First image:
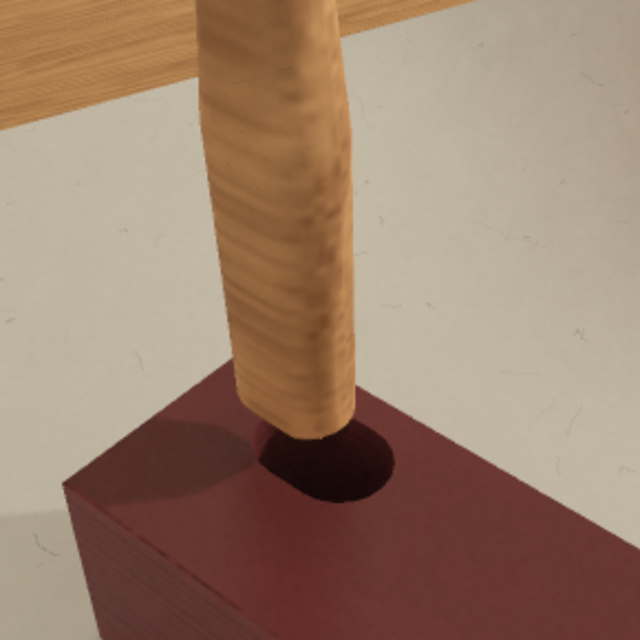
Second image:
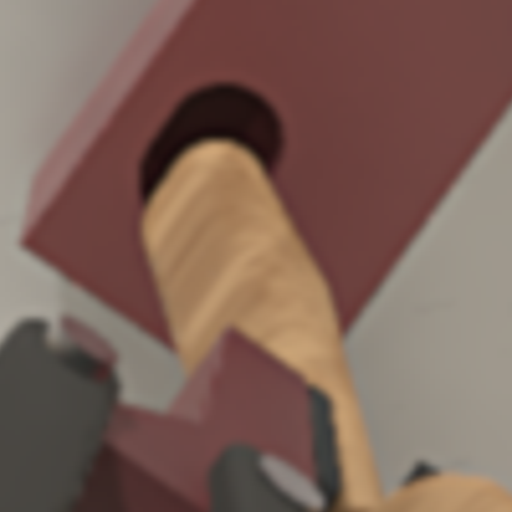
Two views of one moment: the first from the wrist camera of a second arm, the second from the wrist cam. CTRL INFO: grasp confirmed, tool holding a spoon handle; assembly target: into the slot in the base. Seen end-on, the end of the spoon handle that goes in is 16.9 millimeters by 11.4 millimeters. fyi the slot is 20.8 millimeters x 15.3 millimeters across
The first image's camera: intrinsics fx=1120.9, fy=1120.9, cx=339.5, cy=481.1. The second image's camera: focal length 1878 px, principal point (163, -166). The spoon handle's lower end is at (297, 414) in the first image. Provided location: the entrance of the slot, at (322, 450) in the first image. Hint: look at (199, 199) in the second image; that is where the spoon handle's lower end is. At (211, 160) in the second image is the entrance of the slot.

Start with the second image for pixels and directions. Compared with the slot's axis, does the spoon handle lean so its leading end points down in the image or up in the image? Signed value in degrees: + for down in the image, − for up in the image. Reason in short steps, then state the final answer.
Leading end at (199, 199)
30 mm back along its center line: (233, 279)
If it were straight, that would be at (209, 270)
The difference has a component of 9.3 px down in the image
At about 9.29 px/mm, that's 9.3 / 9.29 = 1.0 mm
Its tail end leans asin(1.0 / 30) = 2° that way, so its leading end points up in the image
Answer: -2

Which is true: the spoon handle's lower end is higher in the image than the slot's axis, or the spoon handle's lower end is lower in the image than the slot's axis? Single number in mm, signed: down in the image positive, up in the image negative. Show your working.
Leading end at (199, 199), slot at (211, 160)
Gap along the axis ≈ 5.0 mm
Pushed straight in, it lands at (198, 189)
Its miss has a component of 28.7 px down in the image
Scale that way ≈ 7.93 px/mm
Offset = 28.7 / 7.93 = 3.6 mm
Answer: 3.6
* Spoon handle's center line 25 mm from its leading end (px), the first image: (286, 275)
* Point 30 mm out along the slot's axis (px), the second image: (222, 224)
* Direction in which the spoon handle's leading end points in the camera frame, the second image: [-0.10, -0.09, 0.99]
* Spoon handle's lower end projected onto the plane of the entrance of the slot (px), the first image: (297, 440)
